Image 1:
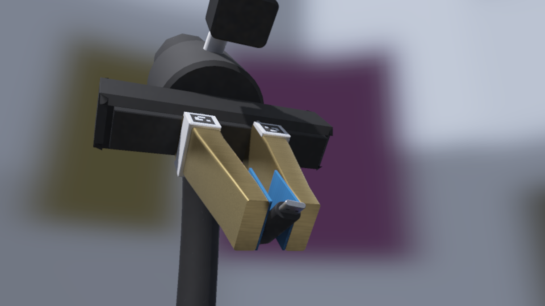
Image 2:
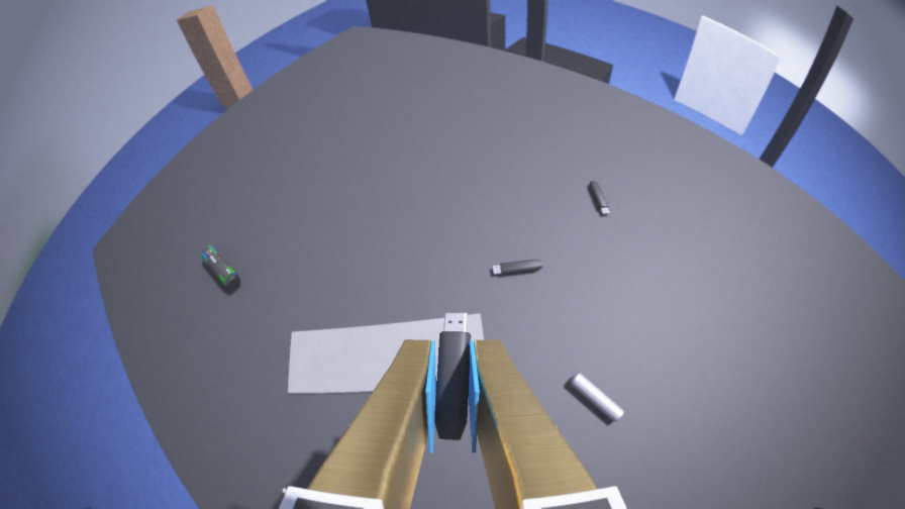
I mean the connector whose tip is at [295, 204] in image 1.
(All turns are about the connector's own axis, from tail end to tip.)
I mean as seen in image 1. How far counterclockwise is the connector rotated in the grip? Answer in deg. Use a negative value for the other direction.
-10
